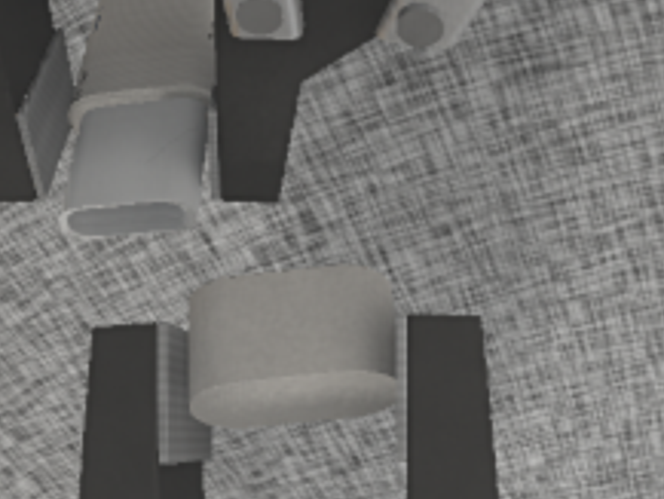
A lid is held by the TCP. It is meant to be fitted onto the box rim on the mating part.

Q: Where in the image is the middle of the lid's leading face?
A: (289, 297)
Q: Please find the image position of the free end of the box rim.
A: (126, 219)
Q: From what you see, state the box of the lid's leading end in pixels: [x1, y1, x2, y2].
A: [188, 263, 390, 328]
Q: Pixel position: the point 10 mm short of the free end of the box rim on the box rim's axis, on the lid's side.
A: (115, 288)
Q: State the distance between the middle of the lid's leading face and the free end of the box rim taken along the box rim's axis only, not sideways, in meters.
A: 0.0128 m
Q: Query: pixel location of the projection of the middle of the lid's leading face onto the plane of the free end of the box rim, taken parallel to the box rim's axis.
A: (296, 204)
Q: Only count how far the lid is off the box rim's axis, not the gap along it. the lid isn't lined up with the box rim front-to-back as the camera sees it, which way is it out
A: forward, toward the camera
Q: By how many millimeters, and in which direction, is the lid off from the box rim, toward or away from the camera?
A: 6.4 mm toward the camera
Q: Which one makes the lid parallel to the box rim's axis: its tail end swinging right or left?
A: Left
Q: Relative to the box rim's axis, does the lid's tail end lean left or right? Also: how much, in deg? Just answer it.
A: Right, 6 degrees
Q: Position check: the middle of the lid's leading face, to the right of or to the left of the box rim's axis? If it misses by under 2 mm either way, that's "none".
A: Right
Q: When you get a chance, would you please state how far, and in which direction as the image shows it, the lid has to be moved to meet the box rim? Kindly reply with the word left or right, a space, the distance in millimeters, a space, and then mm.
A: left 19.6 mm
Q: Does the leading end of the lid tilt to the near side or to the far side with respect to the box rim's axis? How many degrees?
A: Far side, 1 degree
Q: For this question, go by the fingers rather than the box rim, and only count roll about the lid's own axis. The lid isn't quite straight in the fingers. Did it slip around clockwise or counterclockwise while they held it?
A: It slipped around clockwise, 3 degrees.
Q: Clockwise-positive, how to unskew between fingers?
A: -3°
